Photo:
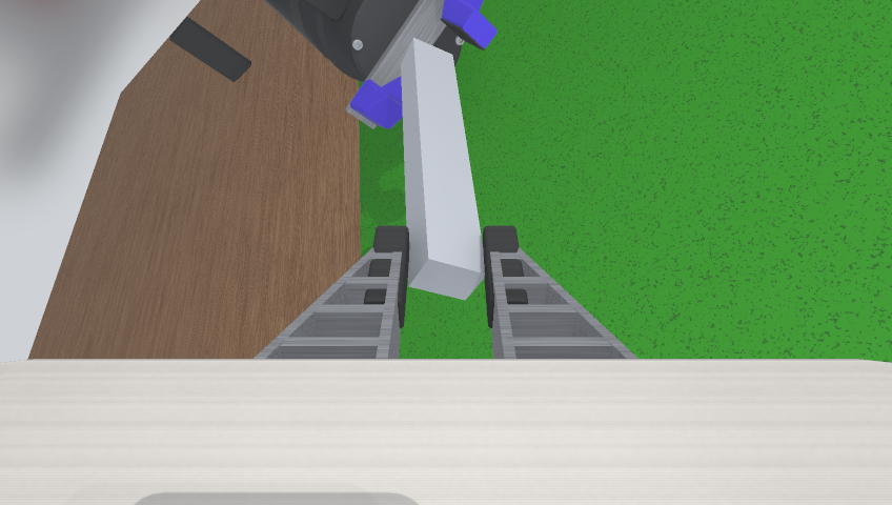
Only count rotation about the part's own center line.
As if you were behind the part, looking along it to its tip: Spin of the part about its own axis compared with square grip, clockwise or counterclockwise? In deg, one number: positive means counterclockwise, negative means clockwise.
-27
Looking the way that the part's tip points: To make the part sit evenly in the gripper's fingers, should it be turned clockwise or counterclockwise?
Counterclockwise
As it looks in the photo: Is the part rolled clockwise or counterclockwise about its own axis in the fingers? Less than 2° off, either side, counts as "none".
Clockwise
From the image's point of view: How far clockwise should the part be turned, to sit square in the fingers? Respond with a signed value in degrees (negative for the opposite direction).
-27
